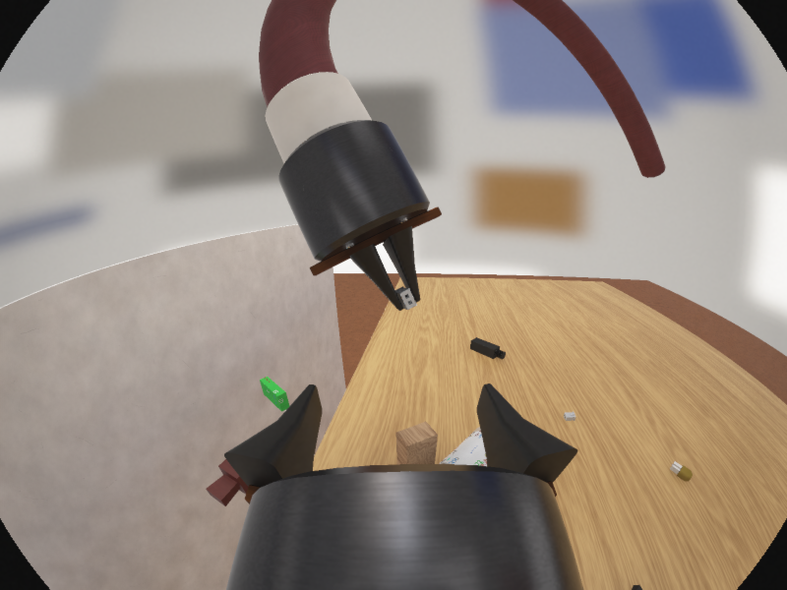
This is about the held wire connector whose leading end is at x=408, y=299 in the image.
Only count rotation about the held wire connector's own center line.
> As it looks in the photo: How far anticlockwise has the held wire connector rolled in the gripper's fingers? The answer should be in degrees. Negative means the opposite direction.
0
